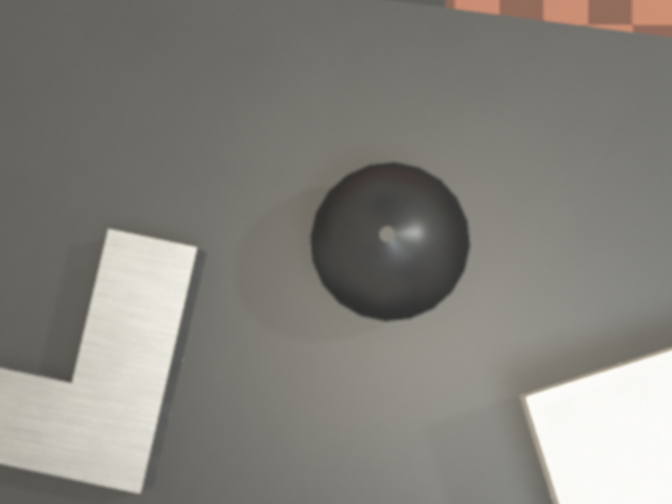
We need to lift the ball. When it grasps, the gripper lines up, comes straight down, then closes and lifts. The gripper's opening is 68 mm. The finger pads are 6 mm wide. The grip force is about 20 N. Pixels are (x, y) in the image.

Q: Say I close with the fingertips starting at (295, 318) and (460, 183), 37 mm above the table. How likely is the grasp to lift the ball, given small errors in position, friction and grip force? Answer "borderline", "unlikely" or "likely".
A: borderline
